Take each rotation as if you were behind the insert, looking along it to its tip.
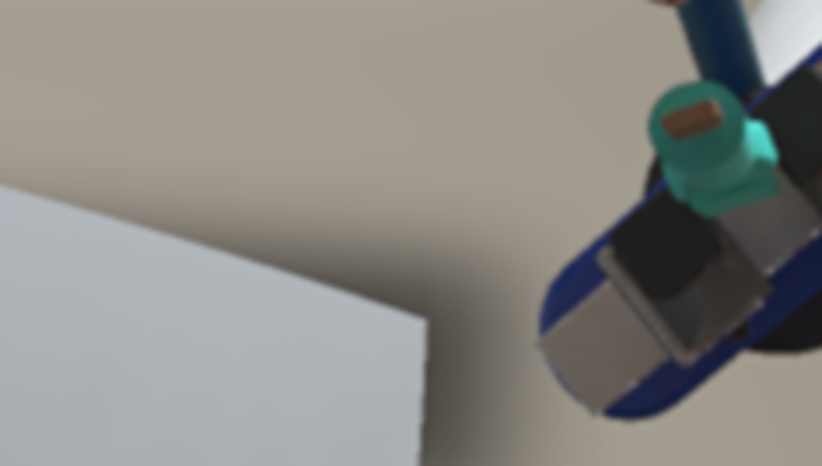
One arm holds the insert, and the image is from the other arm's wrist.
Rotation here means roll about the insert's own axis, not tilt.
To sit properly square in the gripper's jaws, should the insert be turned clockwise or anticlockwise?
Clockwise
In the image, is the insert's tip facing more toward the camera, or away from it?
Toward
